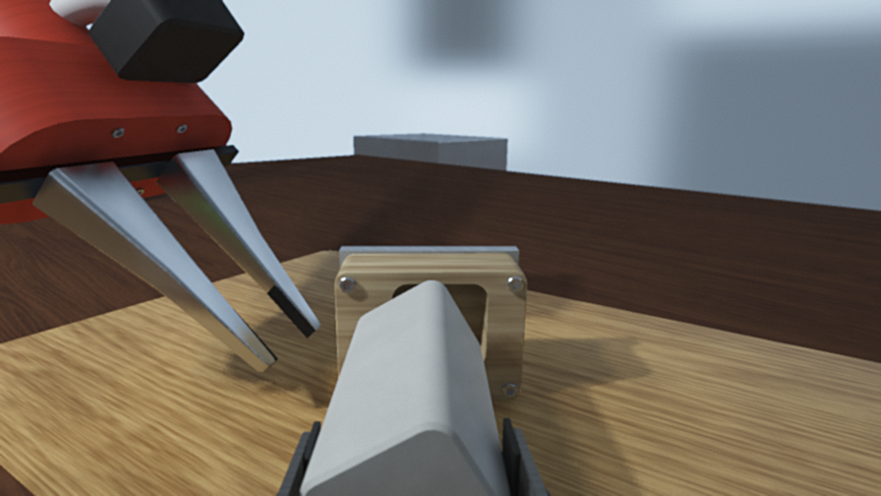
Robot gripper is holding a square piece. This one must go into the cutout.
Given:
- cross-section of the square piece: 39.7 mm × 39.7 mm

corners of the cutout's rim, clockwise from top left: (391, 284), (488, 283), (485, 371), (392, 372)

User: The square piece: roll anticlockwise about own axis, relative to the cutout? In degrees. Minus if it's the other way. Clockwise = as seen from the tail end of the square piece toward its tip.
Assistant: 30

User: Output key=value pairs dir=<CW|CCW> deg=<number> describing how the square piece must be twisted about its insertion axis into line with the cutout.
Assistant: dir=CW deg=30

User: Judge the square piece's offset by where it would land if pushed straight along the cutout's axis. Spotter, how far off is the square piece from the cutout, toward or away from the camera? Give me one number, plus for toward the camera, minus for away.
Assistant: +2.1 mm

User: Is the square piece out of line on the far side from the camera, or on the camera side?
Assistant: On the camera side, 2.1 mm.
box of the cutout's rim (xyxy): [391, 283, 488, 372]
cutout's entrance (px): (439, 329)

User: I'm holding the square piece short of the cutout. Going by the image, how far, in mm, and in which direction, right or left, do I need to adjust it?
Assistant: 8.6 mm, right

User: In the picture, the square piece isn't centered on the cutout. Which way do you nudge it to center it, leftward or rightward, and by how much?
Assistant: Rightward, 8.6 mm
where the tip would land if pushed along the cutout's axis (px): (419, 326)

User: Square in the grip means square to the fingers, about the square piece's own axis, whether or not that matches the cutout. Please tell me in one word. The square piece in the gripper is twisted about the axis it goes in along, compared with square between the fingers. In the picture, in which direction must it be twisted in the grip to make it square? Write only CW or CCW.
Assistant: CW

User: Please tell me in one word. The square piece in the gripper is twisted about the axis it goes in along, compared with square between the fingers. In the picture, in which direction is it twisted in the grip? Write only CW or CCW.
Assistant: CCW
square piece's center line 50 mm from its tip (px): (415, 404)
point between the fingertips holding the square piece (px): (412, 444)

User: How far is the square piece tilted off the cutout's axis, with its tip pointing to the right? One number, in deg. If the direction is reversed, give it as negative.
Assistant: 2
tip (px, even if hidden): (419, 337)

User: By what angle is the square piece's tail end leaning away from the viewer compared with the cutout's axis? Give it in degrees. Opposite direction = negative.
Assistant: 0
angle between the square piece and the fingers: 2 degrees
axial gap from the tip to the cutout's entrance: 12.1 mm
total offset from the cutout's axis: 8.9 mm
